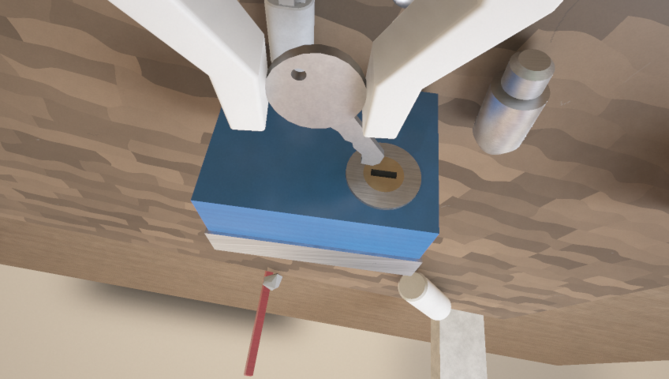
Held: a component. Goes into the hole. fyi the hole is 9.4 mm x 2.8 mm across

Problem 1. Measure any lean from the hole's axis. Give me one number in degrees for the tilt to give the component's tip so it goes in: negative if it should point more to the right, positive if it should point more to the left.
+34°
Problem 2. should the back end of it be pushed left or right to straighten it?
right
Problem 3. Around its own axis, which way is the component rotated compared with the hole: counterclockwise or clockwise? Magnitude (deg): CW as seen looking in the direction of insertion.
counterclockwise, 6°
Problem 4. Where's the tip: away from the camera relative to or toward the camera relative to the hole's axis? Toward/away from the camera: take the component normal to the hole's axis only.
toward
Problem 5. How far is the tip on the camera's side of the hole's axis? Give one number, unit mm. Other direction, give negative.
+2.1
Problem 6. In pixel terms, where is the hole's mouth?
(383, 173)
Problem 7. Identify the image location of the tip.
(375, 161)
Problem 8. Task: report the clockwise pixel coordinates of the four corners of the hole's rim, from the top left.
(371, 168), (396, 172), (396, 179), (370, 175)
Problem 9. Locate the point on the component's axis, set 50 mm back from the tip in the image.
(288, 57)
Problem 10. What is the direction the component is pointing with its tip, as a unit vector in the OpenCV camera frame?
[0.51, 0.46, 0.72]
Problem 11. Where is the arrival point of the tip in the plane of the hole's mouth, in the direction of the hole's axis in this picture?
(371, 175)
